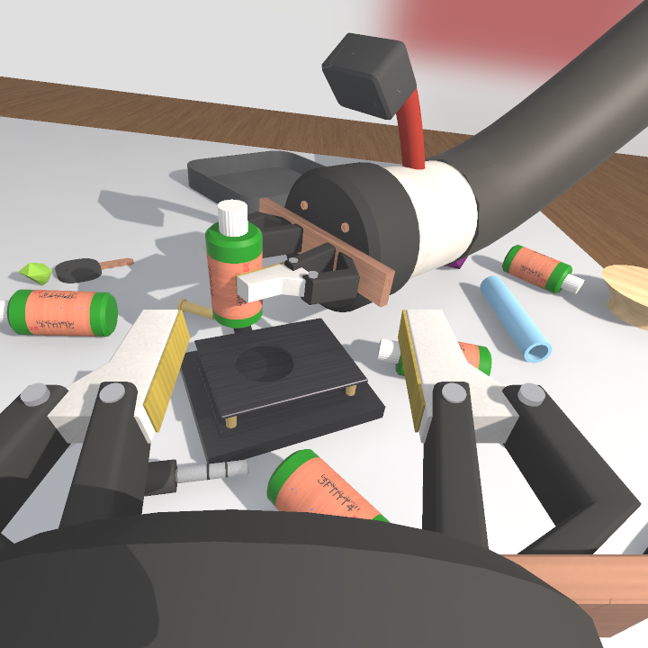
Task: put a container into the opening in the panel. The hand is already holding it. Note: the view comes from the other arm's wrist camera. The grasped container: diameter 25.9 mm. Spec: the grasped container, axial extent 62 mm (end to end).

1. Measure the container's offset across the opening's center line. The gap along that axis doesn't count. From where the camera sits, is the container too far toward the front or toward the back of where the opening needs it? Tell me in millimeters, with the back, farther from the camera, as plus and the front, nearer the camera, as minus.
+24.8 mm
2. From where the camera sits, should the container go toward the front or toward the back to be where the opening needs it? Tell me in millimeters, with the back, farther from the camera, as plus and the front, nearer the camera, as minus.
-24.8 mm
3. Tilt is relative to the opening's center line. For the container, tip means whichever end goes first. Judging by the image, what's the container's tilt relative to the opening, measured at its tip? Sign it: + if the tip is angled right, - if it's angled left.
2°
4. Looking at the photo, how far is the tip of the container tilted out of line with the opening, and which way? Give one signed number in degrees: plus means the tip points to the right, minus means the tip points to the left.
2°
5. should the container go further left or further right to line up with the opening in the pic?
further right
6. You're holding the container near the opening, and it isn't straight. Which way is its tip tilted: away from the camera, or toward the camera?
away
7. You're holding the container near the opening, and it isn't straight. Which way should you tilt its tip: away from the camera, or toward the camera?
toward
